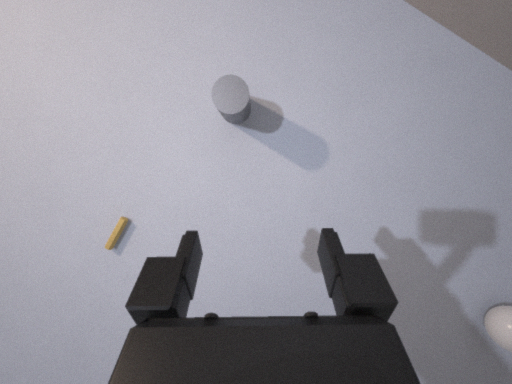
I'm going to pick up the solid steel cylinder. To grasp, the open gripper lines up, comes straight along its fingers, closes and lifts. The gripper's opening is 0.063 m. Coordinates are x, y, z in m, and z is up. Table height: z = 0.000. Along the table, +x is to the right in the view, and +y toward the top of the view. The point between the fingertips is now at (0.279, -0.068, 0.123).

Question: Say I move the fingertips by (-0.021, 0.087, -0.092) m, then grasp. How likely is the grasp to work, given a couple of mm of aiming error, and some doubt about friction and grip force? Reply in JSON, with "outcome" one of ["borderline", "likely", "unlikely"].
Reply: {"outcome": "likely"}

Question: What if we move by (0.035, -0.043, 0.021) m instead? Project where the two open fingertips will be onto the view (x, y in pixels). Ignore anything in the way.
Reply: (266, 346) and (402, 344)

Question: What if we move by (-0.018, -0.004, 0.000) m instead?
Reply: (166, 249) and (284, 247)

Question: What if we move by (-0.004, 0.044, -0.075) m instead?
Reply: (216, 162) and (292, 160)
